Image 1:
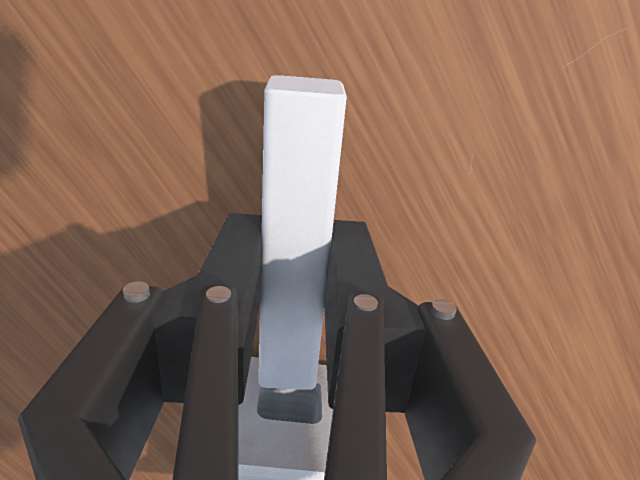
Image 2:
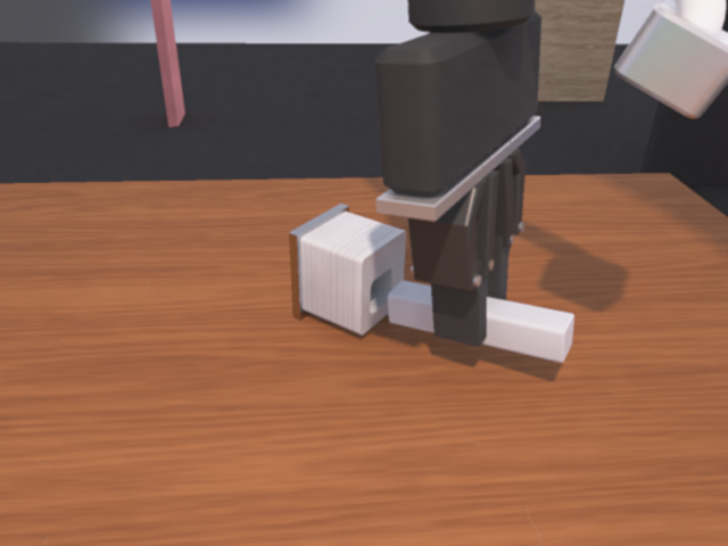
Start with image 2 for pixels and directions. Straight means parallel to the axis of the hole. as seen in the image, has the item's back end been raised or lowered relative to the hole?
it's been raised.
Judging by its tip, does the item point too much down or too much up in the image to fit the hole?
down
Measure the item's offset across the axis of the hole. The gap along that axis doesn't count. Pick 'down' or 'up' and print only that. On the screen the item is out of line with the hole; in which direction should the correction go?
up
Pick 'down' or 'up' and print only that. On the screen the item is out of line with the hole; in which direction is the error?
down
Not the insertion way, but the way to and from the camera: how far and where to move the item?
4 mm closer to the camera
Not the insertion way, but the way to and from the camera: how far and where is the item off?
4 mm too far from the camera
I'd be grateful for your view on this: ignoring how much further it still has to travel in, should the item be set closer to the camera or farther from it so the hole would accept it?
closer
